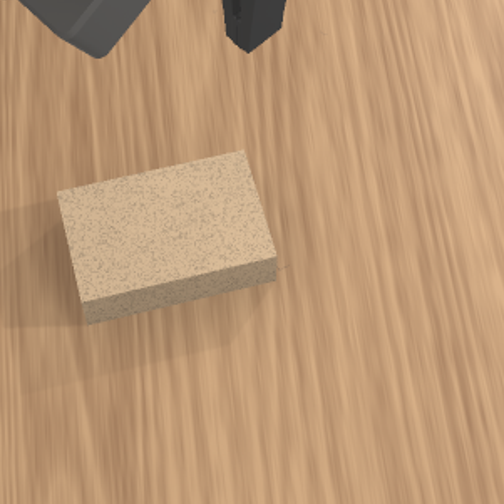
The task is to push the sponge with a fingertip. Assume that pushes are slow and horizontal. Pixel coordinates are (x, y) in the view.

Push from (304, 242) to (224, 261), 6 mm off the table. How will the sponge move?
It slides, and turns clockwise by about 10° (seen from above).
